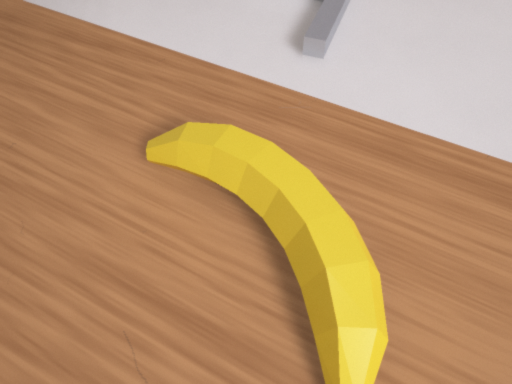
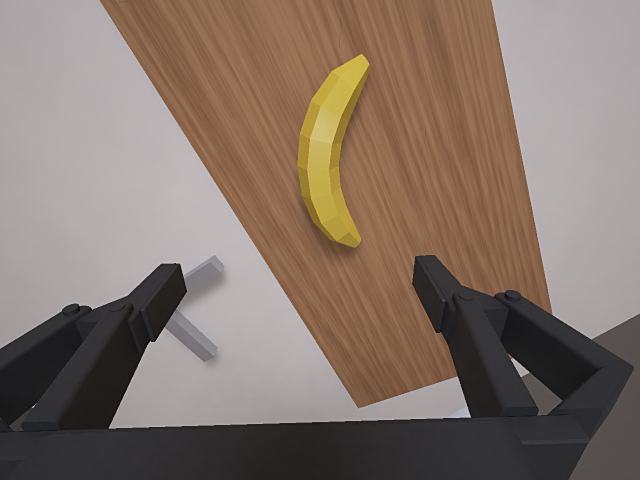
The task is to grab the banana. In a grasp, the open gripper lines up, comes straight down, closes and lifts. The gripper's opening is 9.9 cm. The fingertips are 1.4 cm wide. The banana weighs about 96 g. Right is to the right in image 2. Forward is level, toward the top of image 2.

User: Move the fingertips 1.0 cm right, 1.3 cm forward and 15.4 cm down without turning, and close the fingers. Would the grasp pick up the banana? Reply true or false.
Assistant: true

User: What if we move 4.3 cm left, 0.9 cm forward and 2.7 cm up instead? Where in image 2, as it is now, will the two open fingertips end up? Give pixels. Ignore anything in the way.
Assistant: [22, 297] and [312, 288]

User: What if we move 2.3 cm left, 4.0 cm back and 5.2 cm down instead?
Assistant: [189, 287] and [346, 282]

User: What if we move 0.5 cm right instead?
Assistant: [196, 277] and [425, 270]

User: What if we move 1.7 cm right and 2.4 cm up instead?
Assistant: [207, 312] and [479, 304]

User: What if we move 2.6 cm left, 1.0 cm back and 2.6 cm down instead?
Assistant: [157, 267] and [347, 261]

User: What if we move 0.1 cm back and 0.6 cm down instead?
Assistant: [189, 272] and [409, 265]

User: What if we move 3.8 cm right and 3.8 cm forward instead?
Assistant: [265, 191] and [525, 183]

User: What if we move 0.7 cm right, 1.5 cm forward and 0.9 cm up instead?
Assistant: [186, 257] and [443, 249]
